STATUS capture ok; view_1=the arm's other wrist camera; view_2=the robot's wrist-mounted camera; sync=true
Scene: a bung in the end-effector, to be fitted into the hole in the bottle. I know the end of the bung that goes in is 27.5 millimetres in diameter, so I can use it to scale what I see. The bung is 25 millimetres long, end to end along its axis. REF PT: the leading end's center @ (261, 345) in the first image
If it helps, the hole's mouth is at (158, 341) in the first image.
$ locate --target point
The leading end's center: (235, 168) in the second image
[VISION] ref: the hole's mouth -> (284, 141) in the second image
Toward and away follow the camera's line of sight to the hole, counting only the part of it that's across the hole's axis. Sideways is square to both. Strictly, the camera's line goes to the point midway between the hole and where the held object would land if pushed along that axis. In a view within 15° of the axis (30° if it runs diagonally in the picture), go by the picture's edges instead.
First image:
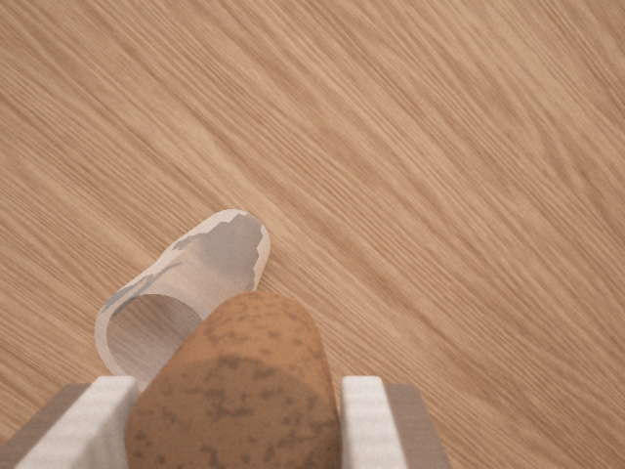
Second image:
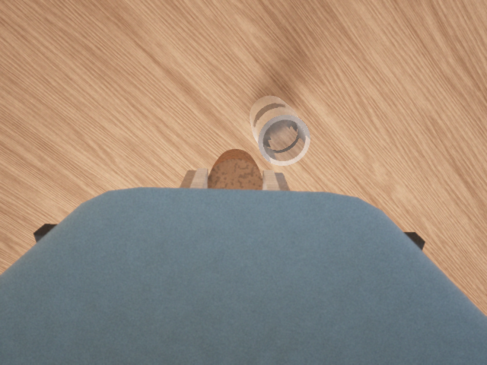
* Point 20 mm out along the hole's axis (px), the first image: (118, 393)
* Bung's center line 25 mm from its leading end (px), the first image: (234, 451)
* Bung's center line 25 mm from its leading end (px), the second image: (235, 185)
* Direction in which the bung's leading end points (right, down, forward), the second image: [-0.02, -0.41, 0.91]
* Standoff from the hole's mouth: 0.0207 m
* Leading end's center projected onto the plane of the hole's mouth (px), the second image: (236, 157)
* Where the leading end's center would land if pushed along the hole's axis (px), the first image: (273, 300)
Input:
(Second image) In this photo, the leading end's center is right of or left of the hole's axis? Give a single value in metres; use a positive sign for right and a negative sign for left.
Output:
-0.0336
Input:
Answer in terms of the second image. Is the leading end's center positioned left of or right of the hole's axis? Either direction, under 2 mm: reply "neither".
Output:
Left
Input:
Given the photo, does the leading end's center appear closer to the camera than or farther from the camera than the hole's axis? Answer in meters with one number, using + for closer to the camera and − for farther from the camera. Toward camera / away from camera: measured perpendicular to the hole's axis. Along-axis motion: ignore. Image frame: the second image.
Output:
-0.0023
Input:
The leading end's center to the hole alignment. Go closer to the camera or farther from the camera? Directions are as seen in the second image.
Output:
Closer
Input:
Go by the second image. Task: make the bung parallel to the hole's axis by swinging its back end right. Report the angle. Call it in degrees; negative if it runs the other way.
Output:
0.0
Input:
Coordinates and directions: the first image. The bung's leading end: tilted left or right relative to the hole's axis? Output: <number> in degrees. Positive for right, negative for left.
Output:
0.0
